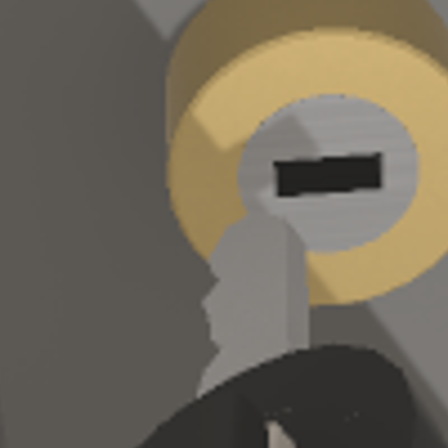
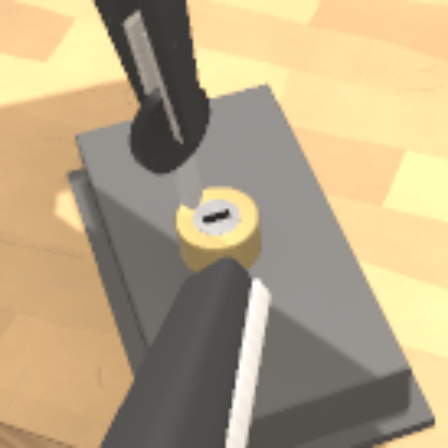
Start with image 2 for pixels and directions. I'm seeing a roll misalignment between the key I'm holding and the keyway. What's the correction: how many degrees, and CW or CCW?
30° CW
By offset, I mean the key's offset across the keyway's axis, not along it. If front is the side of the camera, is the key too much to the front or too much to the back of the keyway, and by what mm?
Too much to the front, 1.2 mm.
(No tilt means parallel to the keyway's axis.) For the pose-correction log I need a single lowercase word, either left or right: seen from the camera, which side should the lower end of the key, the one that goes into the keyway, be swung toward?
left
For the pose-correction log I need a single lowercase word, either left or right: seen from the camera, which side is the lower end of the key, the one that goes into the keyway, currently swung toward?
right
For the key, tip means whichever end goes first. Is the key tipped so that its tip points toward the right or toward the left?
Its tip points toward the right.
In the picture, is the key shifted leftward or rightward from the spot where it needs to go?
It's shifted leftward.
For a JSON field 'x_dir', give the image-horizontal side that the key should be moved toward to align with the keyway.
right
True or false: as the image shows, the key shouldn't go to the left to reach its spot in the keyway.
True
